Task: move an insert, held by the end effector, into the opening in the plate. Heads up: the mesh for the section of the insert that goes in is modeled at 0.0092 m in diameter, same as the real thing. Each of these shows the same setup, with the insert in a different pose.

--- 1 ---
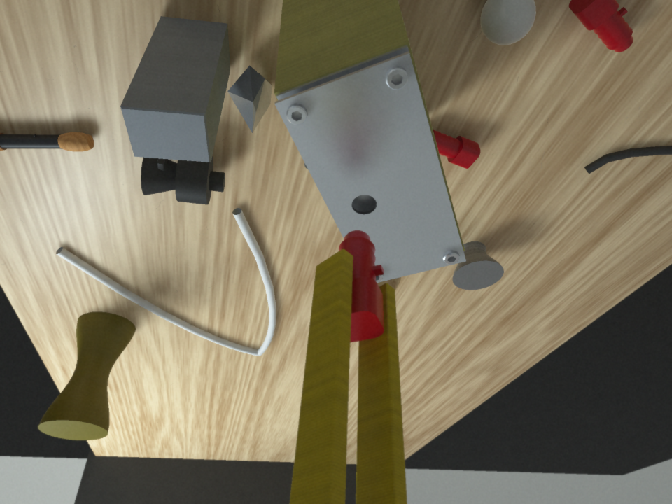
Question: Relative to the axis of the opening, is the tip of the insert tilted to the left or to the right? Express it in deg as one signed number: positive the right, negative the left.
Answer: 2
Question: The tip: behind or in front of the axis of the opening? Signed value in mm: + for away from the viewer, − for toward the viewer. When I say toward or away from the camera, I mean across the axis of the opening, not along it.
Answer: -3.3
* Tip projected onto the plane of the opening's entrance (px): (356, 198)
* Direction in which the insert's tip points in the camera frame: [0.05, -0.70, 0.72]

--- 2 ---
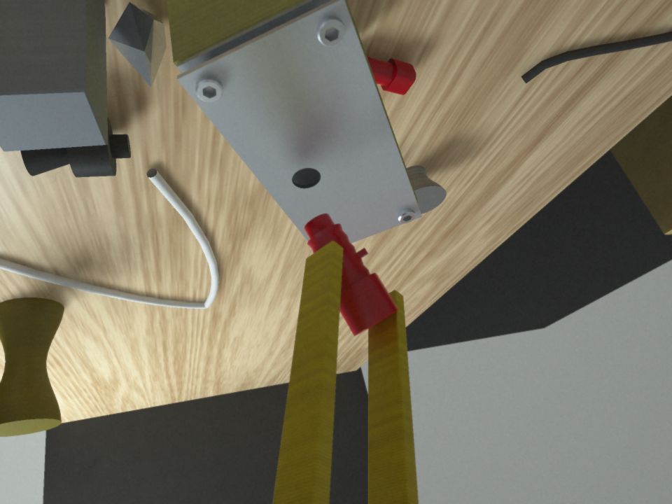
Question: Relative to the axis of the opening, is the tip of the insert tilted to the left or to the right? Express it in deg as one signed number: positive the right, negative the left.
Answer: -18
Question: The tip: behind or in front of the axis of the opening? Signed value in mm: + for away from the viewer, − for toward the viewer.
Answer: 3.8
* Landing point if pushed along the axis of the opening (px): (308, 185)
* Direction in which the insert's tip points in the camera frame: [-0.50, -0.84, 0.21]

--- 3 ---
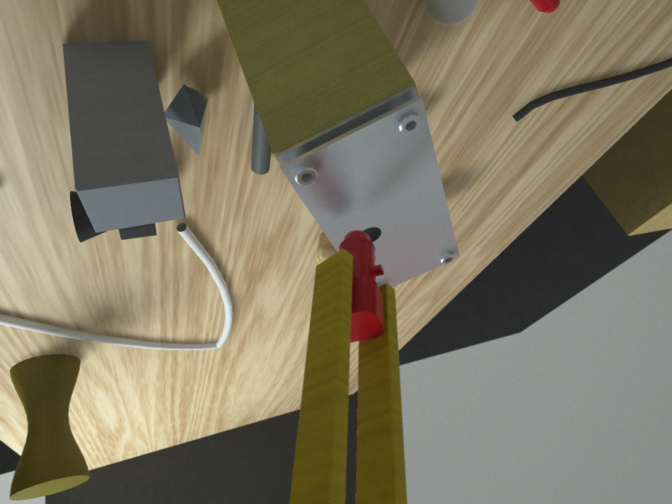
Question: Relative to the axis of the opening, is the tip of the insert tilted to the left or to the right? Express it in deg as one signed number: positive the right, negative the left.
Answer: 16
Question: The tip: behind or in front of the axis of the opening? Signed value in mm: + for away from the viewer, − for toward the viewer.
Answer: -12.0
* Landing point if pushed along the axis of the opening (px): (350, 222)
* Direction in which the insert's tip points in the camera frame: [0.05, -0.70, 0.72]

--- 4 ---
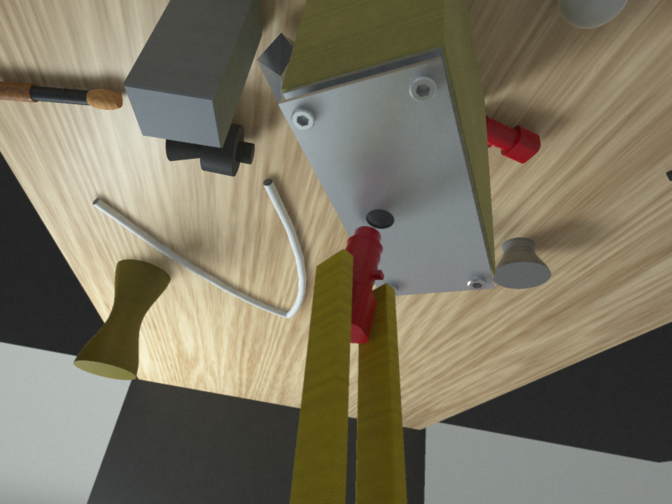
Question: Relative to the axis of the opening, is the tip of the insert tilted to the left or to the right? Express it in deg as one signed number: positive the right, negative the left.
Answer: 4
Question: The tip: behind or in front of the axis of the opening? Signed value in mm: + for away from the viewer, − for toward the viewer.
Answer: 3.3
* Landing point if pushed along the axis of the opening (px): (369, 224)
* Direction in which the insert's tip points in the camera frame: [0.25, -0.80, 0.55]

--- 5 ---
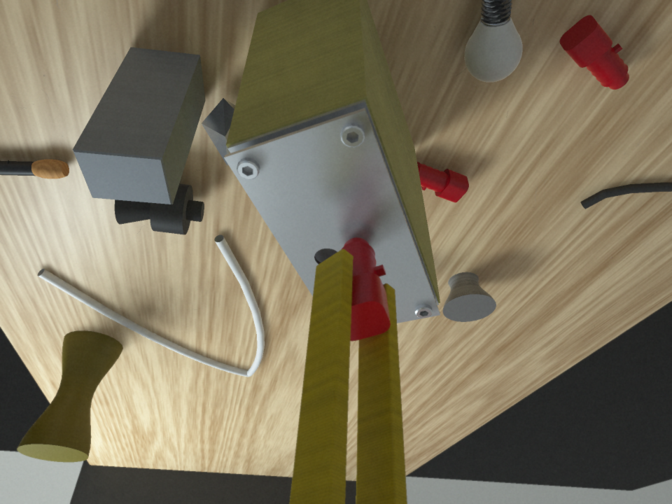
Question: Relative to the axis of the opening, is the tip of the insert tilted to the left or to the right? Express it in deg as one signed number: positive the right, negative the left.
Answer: -2
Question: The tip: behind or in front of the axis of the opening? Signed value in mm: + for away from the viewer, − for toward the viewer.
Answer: -6.6
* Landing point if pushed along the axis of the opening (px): (356, 246)
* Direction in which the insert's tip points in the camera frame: [0.00, -0.57, 0.82]

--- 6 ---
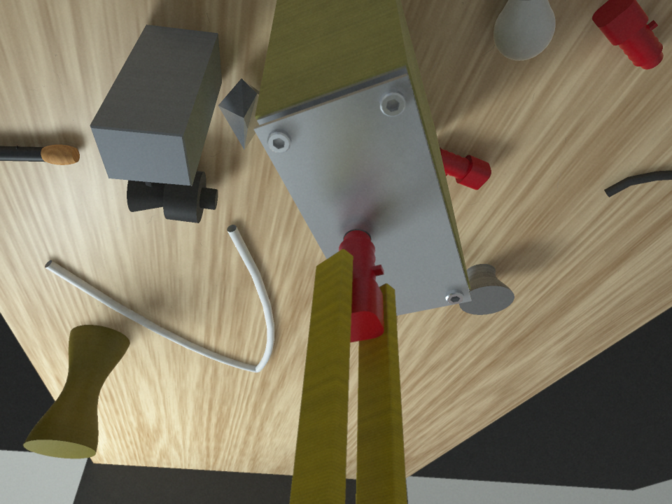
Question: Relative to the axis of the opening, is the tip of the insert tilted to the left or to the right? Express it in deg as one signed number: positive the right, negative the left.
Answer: 0
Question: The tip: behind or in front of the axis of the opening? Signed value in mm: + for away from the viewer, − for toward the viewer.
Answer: 0.0
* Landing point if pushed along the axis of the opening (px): (357, 239)
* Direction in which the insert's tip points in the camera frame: [0.05, -0.70, 0.72]

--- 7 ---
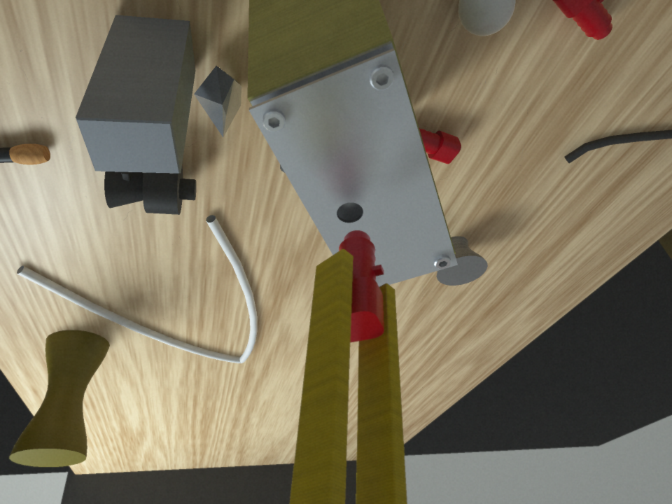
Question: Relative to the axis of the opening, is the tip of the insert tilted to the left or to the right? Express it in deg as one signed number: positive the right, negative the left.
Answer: 6
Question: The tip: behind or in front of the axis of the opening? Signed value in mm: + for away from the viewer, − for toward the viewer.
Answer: 1.8
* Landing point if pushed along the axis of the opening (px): (354, 216)
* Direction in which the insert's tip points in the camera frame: [0.05, -0.70, 0.72]

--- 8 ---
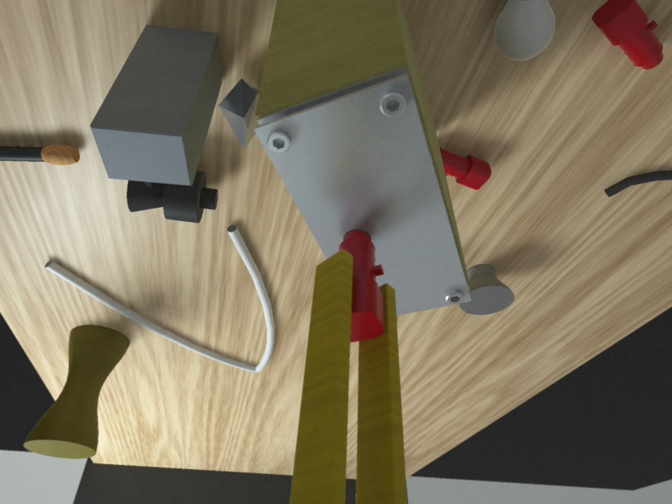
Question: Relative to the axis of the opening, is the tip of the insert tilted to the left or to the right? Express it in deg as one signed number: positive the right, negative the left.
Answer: 0
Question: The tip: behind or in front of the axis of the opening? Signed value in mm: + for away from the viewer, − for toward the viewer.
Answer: 0.0
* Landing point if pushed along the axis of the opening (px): (357, 239)
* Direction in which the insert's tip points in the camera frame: [0.05, -0.70, 0.72]
